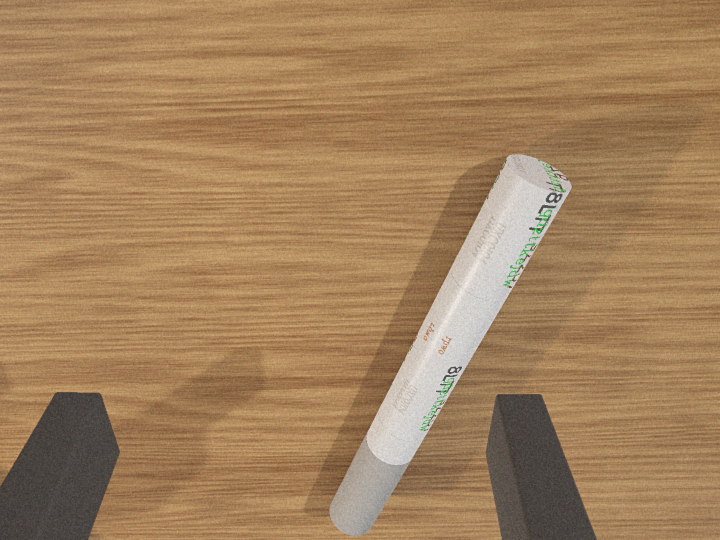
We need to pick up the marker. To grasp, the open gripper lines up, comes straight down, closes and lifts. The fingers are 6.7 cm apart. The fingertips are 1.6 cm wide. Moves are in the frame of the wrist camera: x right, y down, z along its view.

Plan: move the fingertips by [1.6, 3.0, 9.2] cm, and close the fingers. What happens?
It's held firmly, and lifts cleanly.

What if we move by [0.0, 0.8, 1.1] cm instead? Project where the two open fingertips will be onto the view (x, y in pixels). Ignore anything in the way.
[133, 454] and [480, 456]
